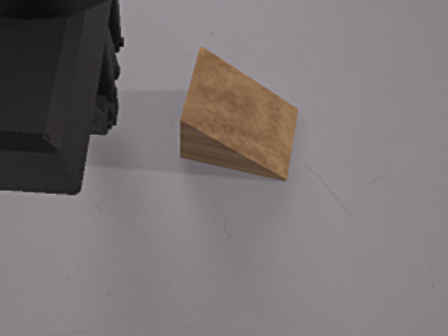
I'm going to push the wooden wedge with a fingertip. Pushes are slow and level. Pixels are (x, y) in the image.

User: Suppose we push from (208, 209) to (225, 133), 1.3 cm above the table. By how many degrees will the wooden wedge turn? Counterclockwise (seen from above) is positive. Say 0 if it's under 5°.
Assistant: 0
